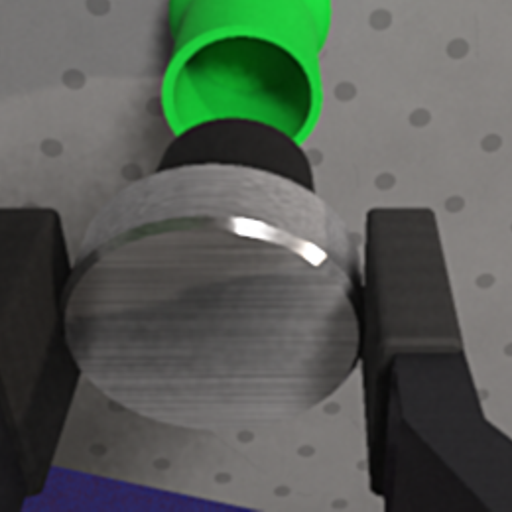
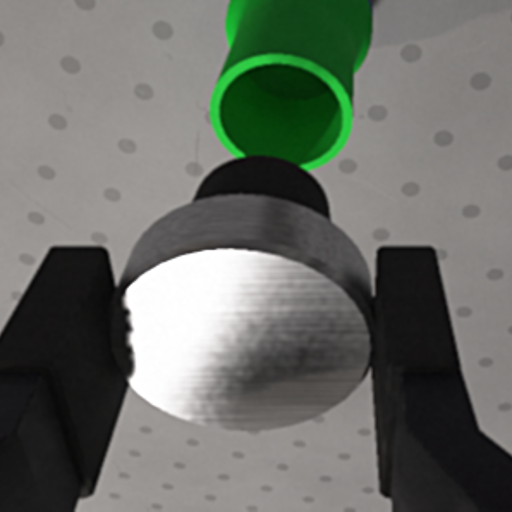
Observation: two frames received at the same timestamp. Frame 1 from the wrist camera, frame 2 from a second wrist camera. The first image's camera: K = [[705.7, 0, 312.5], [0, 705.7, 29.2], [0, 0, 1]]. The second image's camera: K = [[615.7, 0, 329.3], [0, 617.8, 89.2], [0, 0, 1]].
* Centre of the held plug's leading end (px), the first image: [236, 181]
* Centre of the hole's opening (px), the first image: [243, 98]
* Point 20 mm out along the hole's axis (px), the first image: [237, 157]
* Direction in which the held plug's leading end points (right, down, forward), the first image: [0.00, -0.46, 0.89]
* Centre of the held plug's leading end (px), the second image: [262, 212]
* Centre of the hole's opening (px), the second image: [280, 117]
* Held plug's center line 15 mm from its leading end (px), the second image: [252, 273]
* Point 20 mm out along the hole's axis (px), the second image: [268, 177]
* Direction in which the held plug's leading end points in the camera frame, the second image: [0.00, -0.46, 0.89]
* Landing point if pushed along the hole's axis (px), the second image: [280, 122]
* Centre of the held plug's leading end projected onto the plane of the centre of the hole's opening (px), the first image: [243, 93]
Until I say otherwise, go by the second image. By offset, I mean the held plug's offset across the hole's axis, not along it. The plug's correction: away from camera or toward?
Toward the camera.
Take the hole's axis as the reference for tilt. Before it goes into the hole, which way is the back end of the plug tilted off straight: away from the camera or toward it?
The back end is tilted 4° toward the camera.
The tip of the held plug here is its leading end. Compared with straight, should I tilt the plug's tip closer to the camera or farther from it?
Closer to the camera.
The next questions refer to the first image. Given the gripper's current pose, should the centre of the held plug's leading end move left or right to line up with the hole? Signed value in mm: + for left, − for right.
0
